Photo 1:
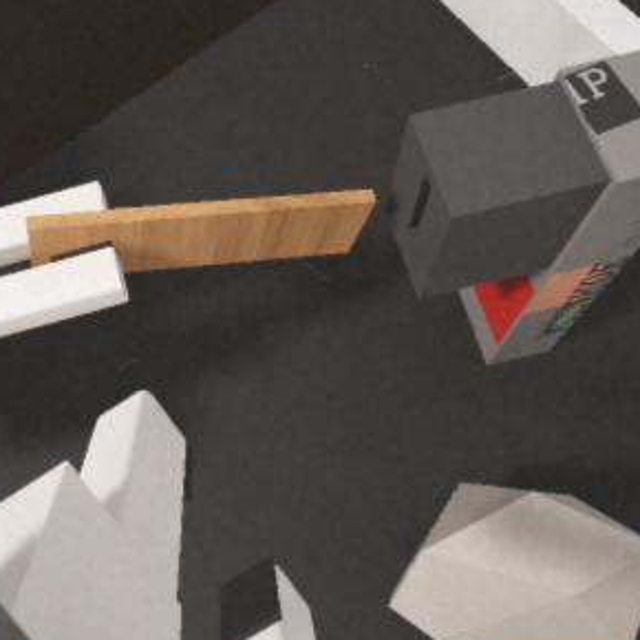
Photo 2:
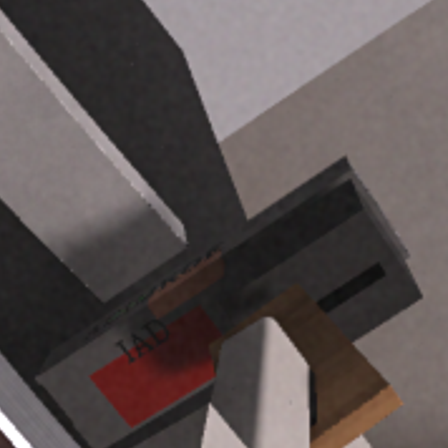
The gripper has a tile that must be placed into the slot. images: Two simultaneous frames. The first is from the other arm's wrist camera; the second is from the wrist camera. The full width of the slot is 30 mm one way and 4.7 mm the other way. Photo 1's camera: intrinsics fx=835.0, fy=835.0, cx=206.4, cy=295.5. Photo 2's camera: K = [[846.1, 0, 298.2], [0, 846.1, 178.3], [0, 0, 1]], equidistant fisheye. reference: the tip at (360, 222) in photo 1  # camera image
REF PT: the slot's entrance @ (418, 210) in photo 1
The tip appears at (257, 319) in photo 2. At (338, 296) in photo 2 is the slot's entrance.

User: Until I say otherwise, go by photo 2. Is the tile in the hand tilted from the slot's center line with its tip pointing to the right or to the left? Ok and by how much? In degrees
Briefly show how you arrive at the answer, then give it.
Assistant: Tip at (257, 319)
50 mm back along its center line: (282, 369)
If it were straight, that would be at (254, 403)
The difference has a component of 31.2 px to the right
At about 4.62 px/mm, that's 31.2 / 4.62 = 6.8 mm
Its tail end leans asin(6.8 / 50) = 8° that way, so its tip points to the left
Answer: 8° left

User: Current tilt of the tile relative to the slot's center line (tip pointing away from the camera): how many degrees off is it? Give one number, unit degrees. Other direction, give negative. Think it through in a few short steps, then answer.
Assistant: Tip at (257, 319)
50 mm back along its center line: (282, 369)
If it were straight, that would be at (254, 403)
The difference has a component of 30.1 px nearer to the camera
At about 4.12 px/mm, that's 30.1 / 4.12 = 7.3 mm
Its tail end leans asin(7.3 / 50) = 8° that way, so its tip points further from the camera
Answer: 8
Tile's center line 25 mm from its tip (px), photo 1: (280, 228)
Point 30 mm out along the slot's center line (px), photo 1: (313, 235)
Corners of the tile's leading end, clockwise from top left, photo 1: (372, 189), (376, 201), (348, 252), (345, 240)
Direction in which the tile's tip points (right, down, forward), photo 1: [0.98, -0.10, 0.18]
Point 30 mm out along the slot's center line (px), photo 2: (347, 337)
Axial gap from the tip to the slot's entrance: 11.2 mm
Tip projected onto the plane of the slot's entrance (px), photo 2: (257, 305)
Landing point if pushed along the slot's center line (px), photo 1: (396, 213)

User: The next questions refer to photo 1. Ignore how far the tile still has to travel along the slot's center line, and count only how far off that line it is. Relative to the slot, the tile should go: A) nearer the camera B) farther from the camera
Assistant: A

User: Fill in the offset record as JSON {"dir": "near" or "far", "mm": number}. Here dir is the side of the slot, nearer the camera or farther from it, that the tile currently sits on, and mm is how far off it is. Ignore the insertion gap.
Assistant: {"dir": "far", "mm": 23.1}
